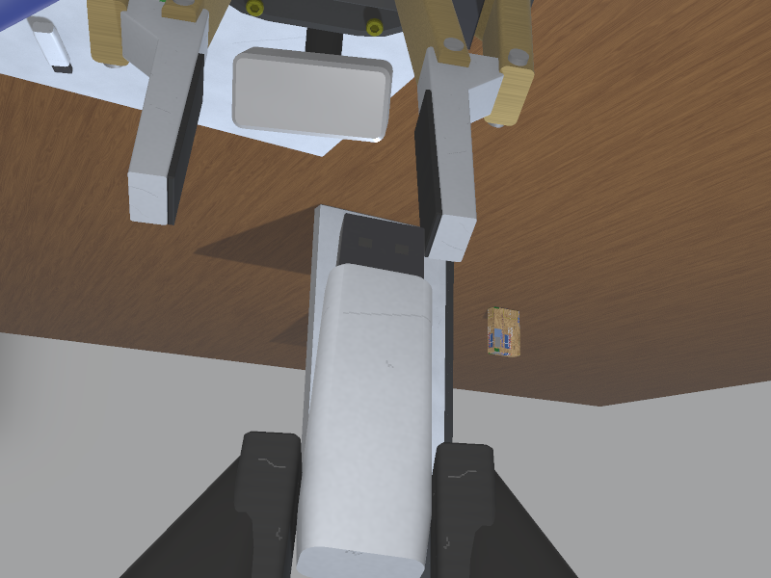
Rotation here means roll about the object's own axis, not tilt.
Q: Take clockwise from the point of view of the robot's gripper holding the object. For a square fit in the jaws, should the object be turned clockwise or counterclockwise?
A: Counterclockwise
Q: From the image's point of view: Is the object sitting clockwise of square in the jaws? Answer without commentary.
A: Yes
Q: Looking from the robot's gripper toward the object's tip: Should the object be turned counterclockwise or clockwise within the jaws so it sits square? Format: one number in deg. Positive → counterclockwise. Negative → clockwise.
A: 10
